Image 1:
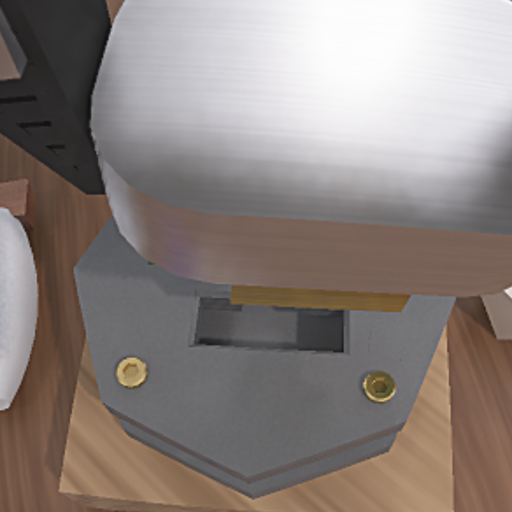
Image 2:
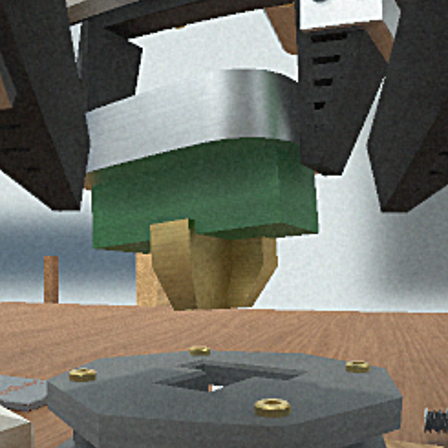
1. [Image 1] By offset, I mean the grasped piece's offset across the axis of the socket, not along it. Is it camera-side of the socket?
Yes.
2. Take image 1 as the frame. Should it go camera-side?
No.
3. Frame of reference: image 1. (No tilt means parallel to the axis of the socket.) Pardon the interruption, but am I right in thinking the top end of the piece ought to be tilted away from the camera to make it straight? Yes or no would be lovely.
Yes
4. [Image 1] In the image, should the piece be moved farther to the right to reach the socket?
No
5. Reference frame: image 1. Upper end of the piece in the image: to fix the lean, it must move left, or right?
left
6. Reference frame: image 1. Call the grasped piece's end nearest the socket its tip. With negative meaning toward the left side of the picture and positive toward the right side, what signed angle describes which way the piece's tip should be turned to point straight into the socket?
+5°
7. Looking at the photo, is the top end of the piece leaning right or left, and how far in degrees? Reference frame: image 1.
Right, 5°
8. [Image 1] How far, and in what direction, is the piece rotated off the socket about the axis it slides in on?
2 degrees counterclockwise
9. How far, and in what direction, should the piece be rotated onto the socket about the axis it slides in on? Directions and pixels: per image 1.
2 degrees clockwise
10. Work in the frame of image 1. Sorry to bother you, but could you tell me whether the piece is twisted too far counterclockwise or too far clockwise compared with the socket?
Counterclockwise
